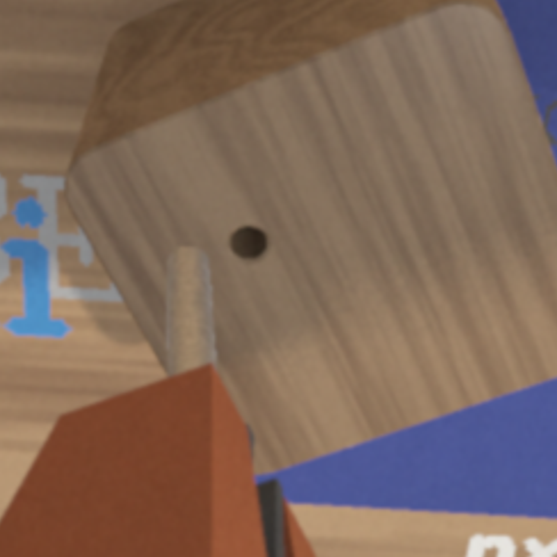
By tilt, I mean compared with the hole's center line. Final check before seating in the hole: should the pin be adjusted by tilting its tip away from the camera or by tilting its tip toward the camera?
It should be adjusted by tilting its tip 2° toward the camera.
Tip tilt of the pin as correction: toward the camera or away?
As correction, the tip should be tilted 2° toward the camera.
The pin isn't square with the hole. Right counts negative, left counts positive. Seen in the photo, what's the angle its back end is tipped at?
-4°
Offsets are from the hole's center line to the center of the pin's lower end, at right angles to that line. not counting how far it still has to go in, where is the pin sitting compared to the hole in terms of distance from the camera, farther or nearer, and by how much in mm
nearer, 10.8 mm
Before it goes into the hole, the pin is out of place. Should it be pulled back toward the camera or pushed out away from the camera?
Pushed out
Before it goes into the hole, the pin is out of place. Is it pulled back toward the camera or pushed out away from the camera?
Pulled back
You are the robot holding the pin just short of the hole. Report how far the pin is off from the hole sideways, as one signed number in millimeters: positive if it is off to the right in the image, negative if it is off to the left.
-6.9 mm
